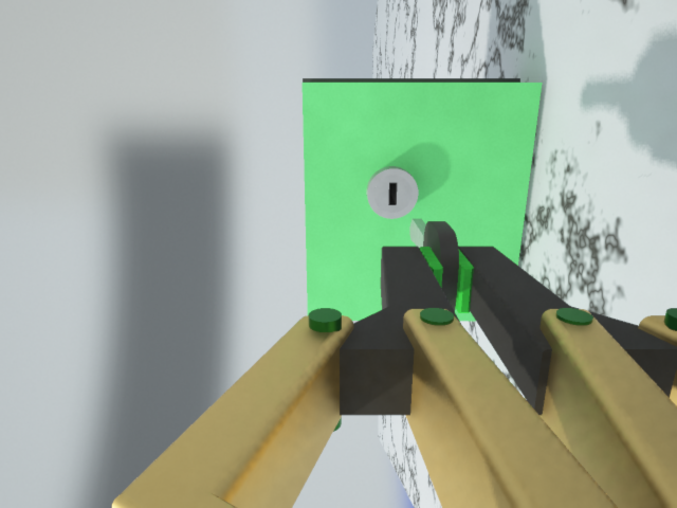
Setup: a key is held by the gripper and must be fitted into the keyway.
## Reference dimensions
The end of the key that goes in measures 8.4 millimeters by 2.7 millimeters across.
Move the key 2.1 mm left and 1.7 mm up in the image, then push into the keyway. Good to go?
Yes. It's already straight, so go ahead.
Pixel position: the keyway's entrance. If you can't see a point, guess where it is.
(392, 194)
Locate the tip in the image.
(414, 229)
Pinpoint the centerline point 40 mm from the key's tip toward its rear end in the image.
(443, 277)
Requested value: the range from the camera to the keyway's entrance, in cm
18.2 cm
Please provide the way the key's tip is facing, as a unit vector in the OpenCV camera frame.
[0.00, -0.30, 0.95]
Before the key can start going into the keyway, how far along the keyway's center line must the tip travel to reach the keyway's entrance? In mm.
Hard to tell when looking along the axis: about 36 to 55 mm. A side view would help.
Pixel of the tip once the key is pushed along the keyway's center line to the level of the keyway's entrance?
(398, 198)
